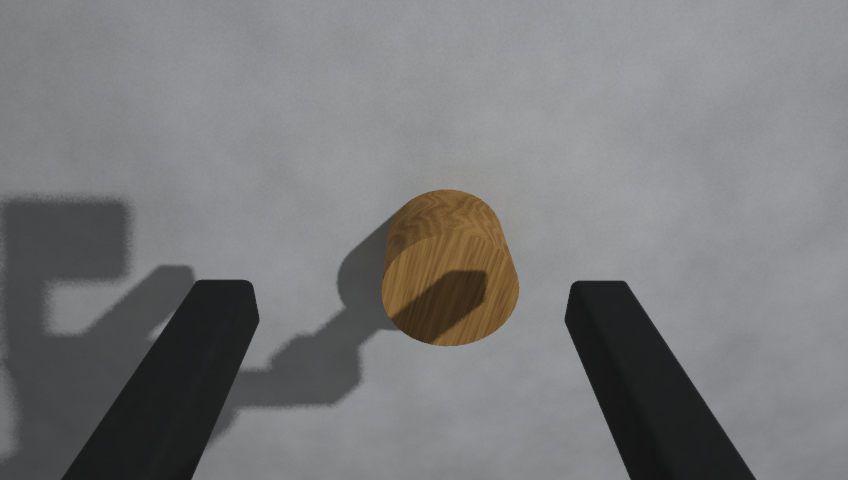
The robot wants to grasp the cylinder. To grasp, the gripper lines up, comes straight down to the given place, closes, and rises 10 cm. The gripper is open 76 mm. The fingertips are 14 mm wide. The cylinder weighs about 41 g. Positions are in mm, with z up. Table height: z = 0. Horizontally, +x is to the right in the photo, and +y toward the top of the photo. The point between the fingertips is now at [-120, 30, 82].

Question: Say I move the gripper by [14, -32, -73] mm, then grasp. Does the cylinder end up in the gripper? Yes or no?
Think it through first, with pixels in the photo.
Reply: Open fingertips: [356, 256] and [542, 257]
Their height above the table: 9 mm
Way in: clear.
The fingers overlap it by 28 mm from their tips.
Width at the pads: 48 mm
Once gripped, the pads press on it head-on.
Weight: about 41 g
Center of mass: [447, 266], 2 mm horizontally from the middle of where it's gripped
The pads can hold that.
Answer: Yes

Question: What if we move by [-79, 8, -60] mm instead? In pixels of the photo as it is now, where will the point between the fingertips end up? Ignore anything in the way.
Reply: [181, 179]

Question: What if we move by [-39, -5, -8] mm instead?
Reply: [264, 302]
